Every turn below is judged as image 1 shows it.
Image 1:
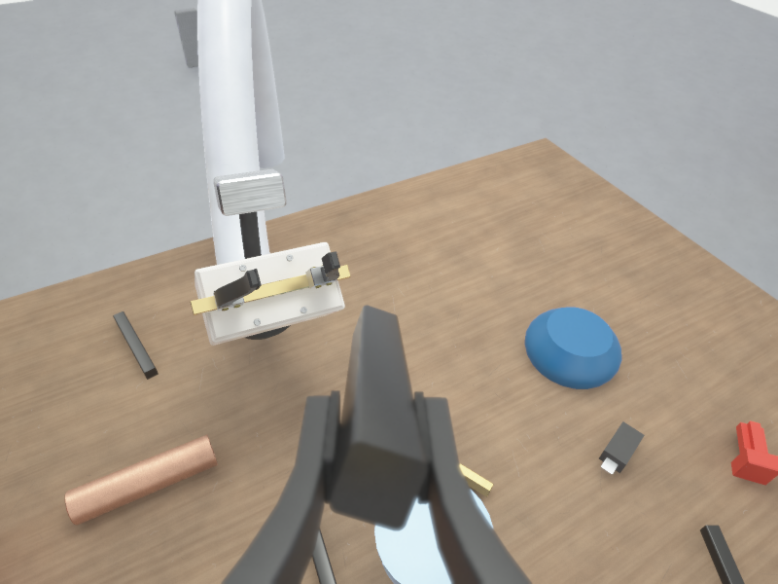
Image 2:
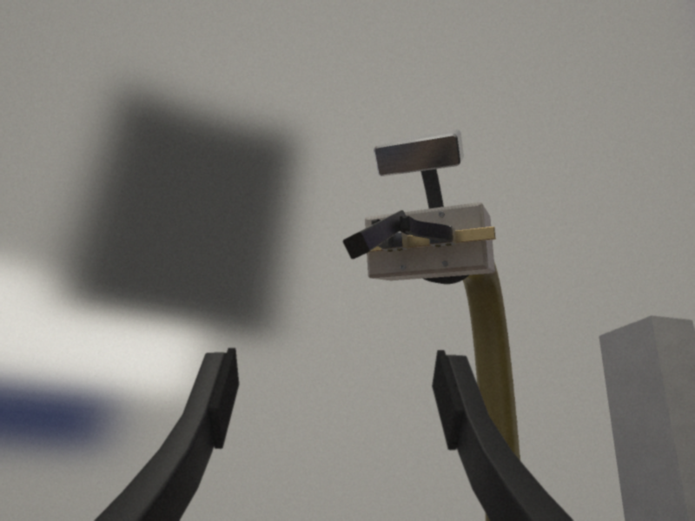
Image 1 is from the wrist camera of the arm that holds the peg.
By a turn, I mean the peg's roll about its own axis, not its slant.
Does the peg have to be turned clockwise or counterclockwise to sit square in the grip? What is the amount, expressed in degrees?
Counterclockwise, 18°
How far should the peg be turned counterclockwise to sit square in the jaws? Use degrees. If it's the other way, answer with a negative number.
18
